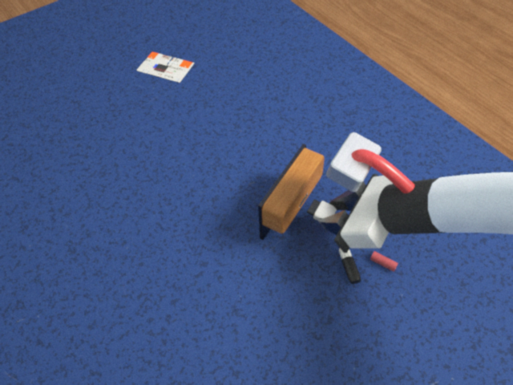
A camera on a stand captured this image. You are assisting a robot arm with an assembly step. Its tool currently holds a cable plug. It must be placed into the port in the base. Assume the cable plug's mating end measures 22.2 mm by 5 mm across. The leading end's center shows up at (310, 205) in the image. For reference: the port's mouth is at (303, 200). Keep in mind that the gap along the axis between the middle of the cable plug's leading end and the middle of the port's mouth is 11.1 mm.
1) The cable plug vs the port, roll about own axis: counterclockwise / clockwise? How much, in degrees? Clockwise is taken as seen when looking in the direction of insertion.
0 deg
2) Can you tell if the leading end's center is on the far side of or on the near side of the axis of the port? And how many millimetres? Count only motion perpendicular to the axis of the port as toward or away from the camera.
Hard to tell from this view: somewhere between 12.0 mm to the near side and 10.0 mm to the far side. A closer look or another angle would help.
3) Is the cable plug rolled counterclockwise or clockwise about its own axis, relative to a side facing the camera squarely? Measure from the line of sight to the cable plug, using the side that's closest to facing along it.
clockwise
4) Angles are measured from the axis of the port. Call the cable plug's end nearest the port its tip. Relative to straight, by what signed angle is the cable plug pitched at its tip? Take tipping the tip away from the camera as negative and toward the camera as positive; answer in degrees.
+7°
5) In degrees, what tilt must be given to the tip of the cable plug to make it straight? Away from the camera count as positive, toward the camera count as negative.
+7°
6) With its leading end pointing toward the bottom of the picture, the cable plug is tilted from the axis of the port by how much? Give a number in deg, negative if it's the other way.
-1
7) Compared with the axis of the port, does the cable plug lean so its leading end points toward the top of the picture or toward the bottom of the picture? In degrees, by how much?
up, 1 deg
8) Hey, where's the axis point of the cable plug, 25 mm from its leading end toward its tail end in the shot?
(328, 214)
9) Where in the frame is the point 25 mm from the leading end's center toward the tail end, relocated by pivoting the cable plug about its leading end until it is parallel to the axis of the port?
(328, 214)
